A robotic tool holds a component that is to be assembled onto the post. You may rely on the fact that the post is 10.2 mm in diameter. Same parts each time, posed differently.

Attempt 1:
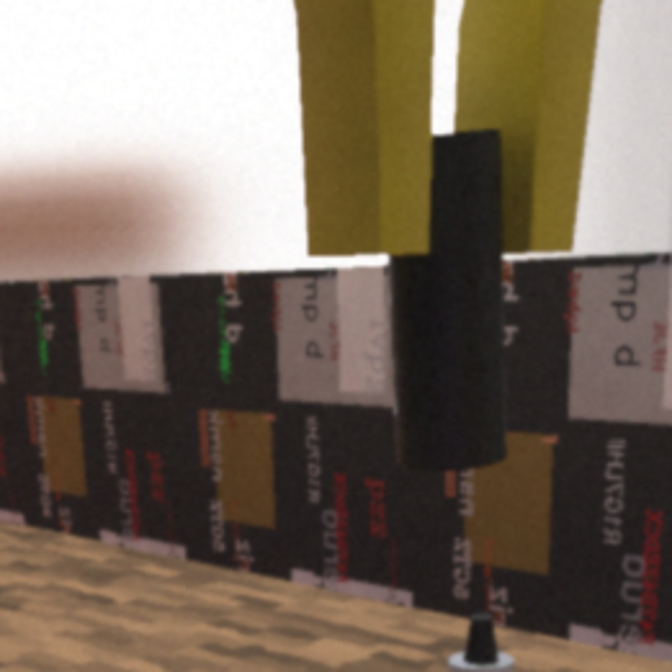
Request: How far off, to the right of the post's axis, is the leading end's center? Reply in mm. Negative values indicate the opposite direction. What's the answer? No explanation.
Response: -4

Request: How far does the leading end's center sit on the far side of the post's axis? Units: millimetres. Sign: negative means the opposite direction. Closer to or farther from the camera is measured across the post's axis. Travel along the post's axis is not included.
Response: -3

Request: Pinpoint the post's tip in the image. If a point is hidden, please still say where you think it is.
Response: [481, 616]

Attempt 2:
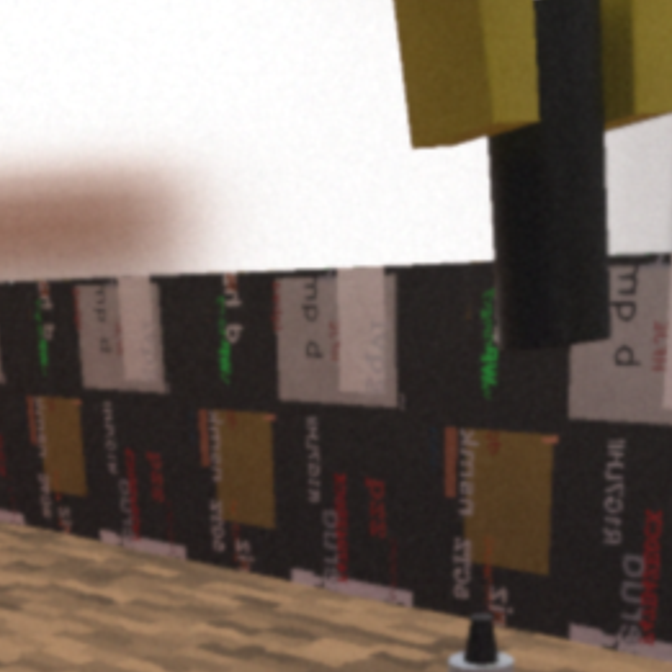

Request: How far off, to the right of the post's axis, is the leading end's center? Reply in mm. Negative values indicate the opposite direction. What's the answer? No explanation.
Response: +9

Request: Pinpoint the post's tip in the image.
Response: [481, 616]

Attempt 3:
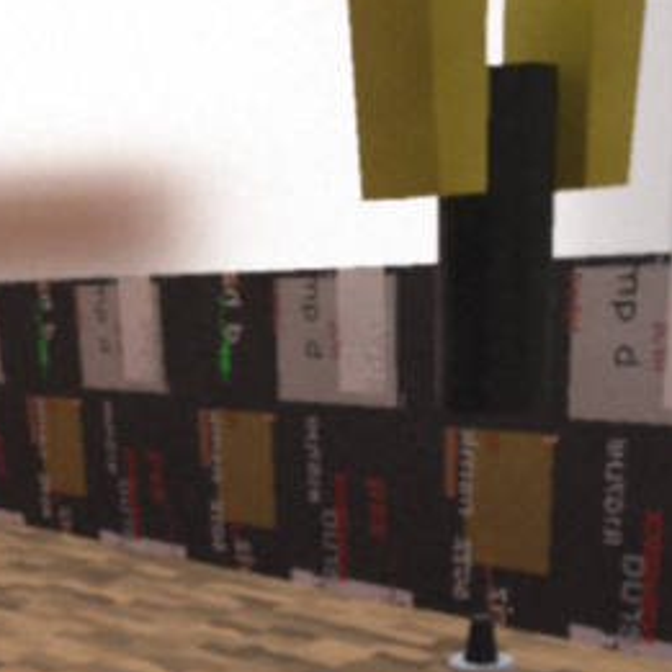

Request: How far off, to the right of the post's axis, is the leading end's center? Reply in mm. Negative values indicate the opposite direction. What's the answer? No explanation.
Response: +1

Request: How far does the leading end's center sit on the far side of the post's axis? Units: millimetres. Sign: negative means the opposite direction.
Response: -3

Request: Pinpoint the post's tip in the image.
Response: [481, 616]

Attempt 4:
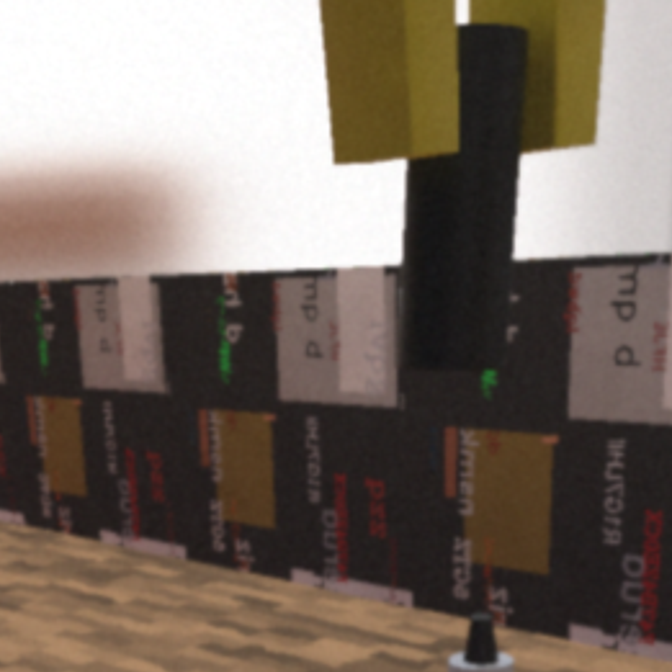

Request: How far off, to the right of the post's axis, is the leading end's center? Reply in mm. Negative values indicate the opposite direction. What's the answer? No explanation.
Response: -5

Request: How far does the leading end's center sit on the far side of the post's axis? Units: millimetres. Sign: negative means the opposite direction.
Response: 0

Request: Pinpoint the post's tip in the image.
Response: [481, 616]

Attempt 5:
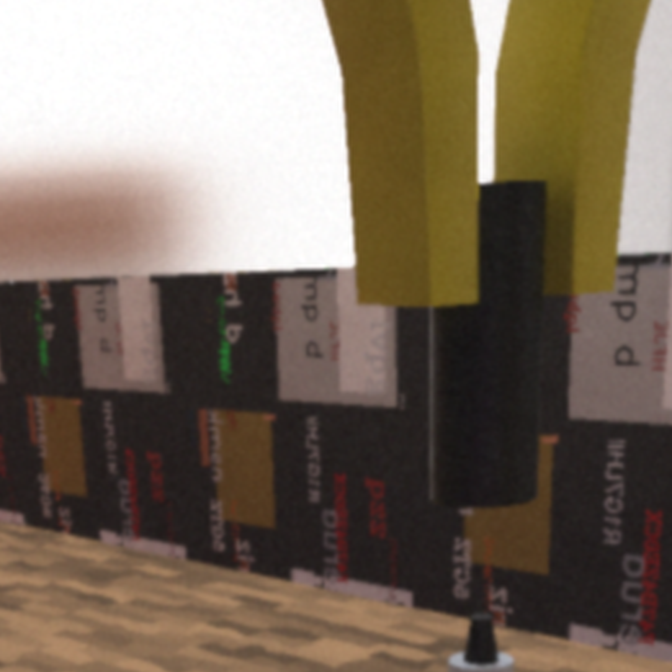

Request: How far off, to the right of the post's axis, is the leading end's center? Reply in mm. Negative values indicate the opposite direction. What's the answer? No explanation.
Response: 0

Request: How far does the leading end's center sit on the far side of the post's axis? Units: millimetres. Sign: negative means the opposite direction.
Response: 0

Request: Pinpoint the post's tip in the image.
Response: [481, 616]

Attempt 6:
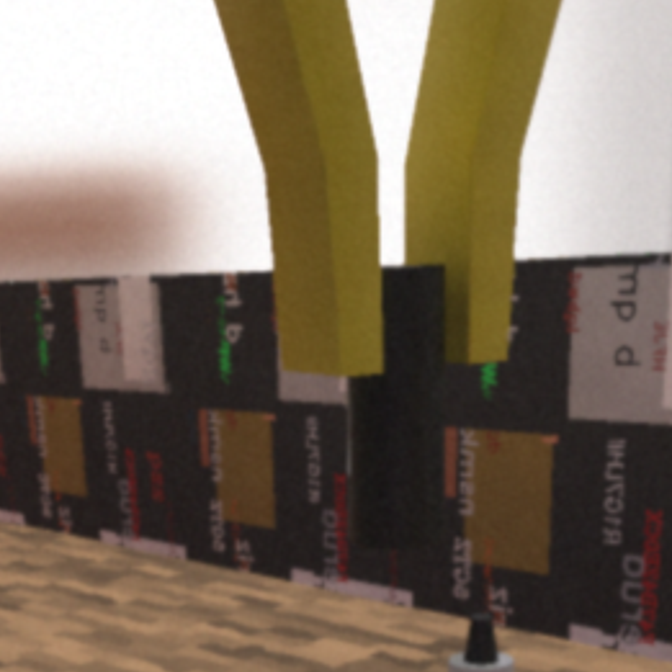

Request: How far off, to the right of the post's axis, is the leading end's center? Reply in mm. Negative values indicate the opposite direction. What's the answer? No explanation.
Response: -12

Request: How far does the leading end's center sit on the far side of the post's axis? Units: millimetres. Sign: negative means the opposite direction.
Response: +19

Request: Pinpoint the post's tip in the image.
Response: [481, 616]

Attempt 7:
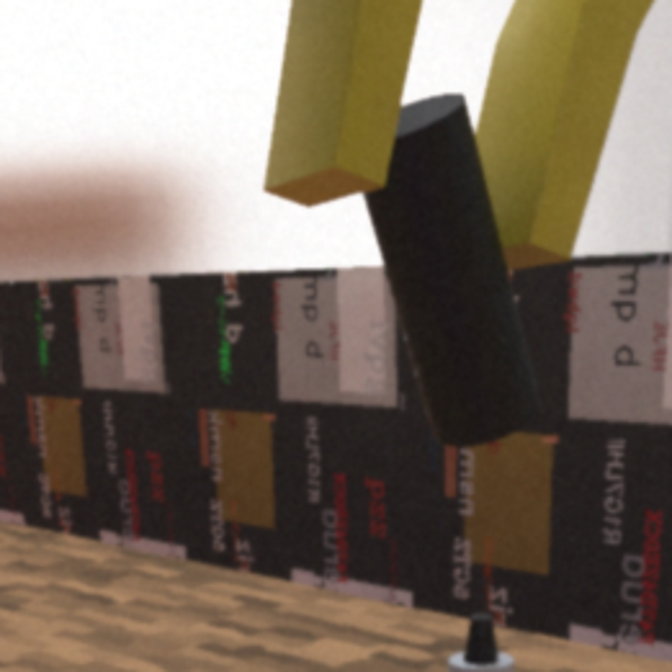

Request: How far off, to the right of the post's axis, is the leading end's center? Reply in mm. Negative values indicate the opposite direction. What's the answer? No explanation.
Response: 0

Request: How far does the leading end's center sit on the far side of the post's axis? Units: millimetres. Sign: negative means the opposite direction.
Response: 0

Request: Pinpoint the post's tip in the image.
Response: [481, 616]

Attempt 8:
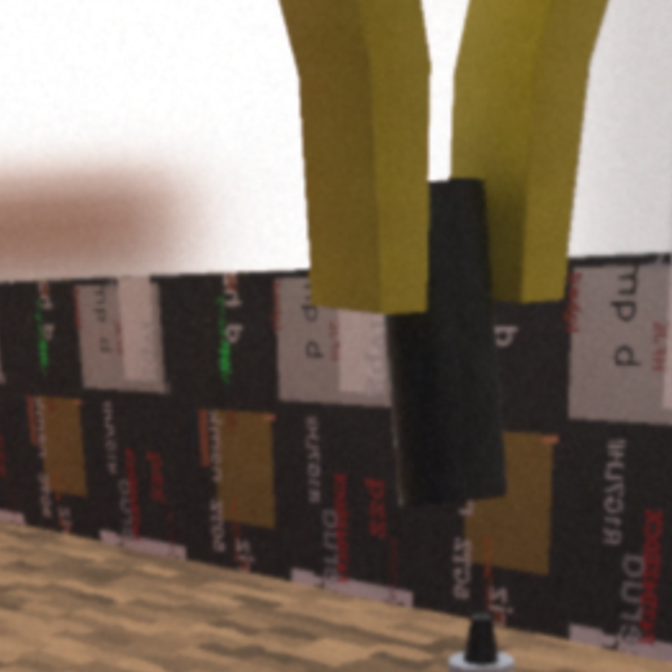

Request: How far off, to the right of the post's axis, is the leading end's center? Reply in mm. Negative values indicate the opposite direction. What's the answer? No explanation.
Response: -4

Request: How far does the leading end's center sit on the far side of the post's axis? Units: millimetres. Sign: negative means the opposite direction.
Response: -3

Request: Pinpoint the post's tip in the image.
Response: [481, 616]
